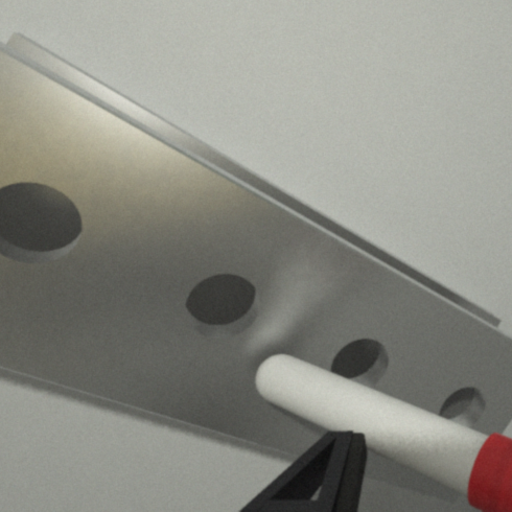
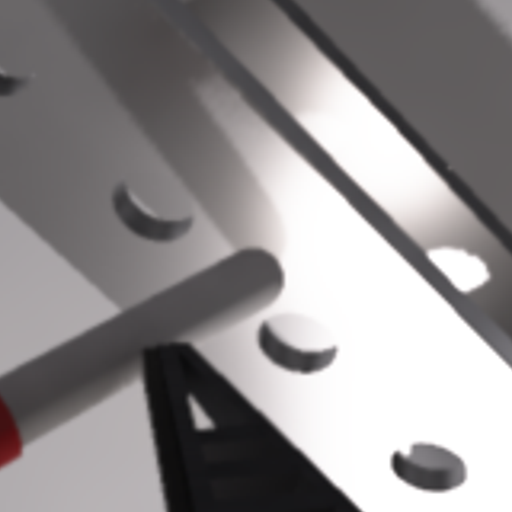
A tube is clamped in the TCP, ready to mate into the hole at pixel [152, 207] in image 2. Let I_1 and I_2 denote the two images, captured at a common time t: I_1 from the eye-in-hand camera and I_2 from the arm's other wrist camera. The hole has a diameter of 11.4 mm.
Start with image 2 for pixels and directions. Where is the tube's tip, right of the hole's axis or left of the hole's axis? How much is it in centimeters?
1.8 cm right
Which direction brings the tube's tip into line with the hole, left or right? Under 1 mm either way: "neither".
Left
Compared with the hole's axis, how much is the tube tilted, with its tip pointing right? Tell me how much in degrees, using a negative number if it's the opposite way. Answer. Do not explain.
+31
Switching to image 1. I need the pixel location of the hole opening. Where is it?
[360, 365]
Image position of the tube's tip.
[264, 371]
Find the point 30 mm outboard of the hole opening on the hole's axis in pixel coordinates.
[426, 472]
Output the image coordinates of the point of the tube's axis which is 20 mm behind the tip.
[353, 410]
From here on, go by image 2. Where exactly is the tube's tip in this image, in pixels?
[275, 267]
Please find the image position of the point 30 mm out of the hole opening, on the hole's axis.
[66, 360]
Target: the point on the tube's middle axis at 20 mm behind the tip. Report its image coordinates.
[157, 331]
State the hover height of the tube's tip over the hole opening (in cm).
0.1
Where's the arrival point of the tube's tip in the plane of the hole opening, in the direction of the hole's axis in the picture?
[276, 263]
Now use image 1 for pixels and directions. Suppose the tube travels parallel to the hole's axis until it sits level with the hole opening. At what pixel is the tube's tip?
[263, 369]
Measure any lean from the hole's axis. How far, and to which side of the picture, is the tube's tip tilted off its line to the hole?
31° to the left
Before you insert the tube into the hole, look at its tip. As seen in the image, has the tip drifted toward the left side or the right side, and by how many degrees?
The left side, 31 degrees
